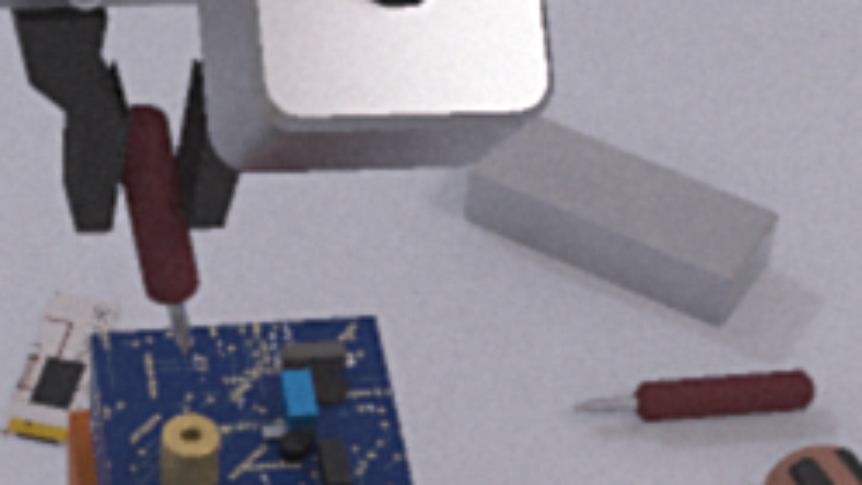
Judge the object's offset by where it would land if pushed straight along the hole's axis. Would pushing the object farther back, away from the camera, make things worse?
Yes

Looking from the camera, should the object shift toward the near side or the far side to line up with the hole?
Near side

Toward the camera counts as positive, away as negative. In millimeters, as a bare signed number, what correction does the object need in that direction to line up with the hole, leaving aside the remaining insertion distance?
5

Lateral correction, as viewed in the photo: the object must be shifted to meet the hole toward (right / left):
Right

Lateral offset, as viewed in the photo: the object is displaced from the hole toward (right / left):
Left

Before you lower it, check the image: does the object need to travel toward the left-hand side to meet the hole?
No

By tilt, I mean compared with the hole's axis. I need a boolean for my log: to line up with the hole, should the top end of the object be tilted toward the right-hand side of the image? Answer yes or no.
yes

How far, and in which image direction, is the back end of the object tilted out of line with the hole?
9° to the left

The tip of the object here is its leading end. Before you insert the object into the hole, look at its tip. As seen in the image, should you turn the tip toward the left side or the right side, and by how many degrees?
The left side, 9 degrees

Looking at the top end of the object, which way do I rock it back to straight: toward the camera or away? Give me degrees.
Away from the camera, 2°

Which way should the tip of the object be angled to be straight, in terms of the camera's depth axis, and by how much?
Toward the camera, 2°

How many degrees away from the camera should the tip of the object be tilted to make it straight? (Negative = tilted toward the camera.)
-2°
